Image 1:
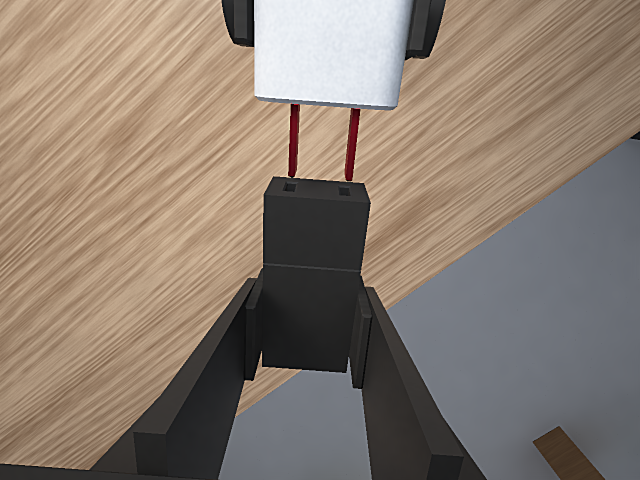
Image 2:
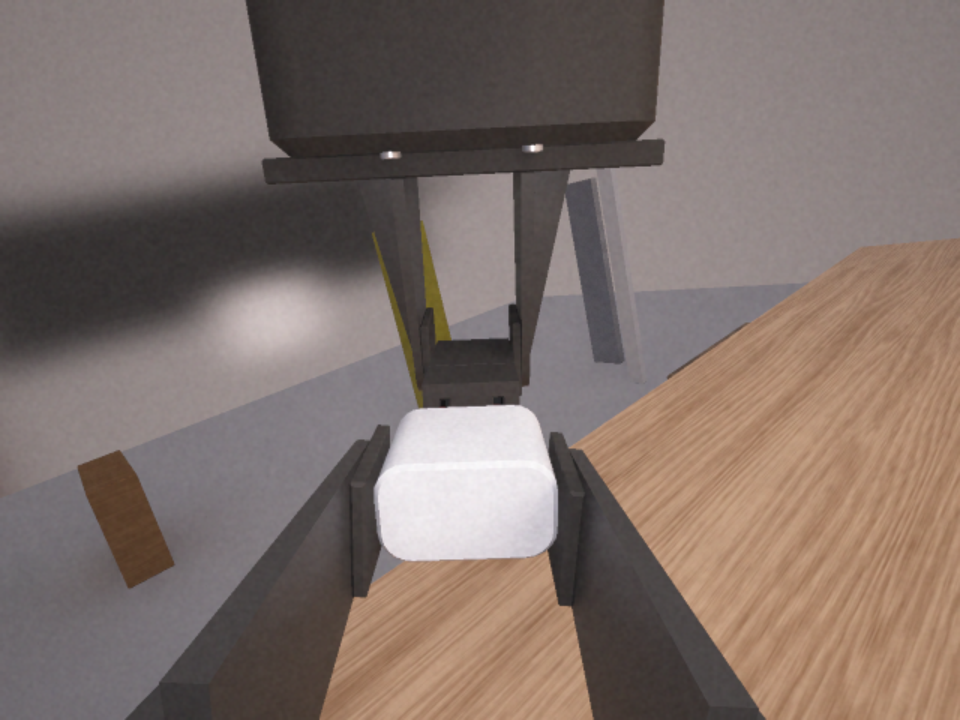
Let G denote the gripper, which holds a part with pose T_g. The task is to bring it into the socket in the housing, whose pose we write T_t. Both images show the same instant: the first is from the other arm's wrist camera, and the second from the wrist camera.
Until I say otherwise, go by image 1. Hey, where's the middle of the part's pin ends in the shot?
(320, 176)
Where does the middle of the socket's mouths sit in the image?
(317, 188)
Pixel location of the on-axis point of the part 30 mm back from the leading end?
(331, 24)
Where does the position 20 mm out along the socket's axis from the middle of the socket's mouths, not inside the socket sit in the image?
(324, 95)
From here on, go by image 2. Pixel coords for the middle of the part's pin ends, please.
(470, 417)
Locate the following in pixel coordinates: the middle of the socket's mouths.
(471, 413)
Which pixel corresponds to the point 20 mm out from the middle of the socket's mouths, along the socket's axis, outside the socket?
(470, 447)
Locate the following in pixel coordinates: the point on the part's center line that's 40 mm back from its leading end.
(466, 509)
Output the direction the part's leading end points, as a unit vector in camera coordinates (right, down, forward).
[0.01, -0.25, 0.97]
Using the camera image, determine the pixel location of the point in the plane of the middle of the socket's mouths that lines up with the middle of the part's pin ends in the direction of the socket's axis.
(470, 413)
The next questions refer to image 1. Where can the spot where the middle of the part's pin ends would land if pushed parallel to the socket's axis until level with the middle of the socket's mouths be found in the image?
(319, 188)
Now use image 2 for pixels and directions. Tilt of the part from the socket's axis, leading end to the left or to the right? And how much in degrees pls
0°
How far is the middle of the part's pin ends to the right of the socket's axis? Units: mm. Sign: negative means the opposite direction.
0
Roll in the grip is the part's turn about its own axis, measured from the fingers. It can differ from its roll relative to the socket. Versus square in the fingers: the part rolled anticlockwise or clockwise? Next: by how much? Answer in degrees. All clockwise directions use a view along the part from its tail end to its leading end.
anticlockwise, 5°
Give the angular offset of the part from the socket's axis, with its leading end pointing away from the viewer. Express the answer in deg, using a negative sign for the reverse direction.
-1
